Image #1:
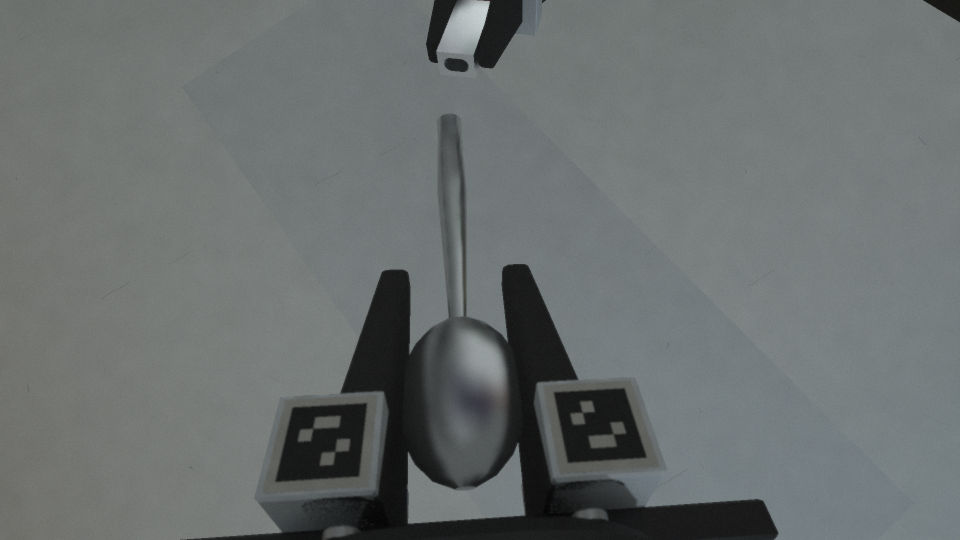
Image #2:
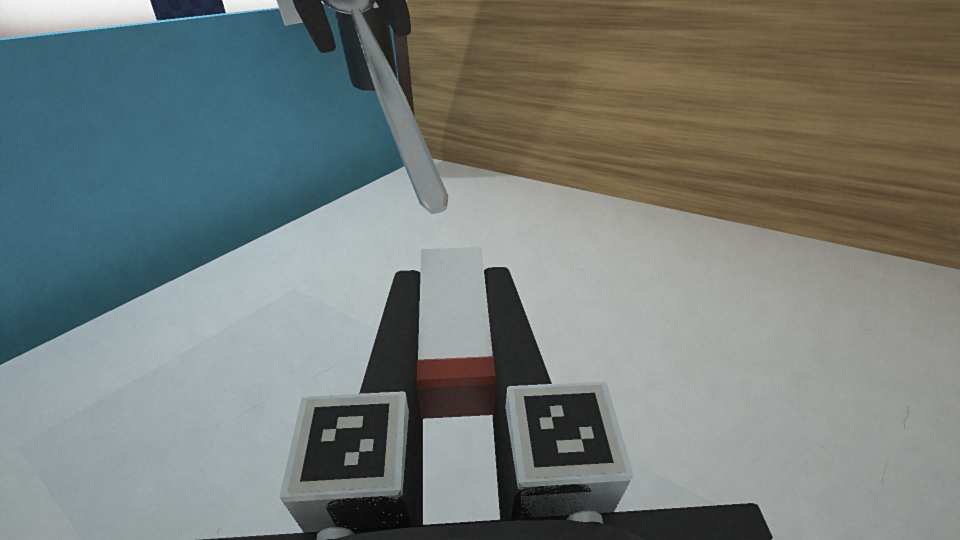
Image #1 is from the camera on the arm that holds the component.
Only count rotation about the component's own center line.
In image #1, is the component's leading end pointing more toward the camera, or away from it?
Away
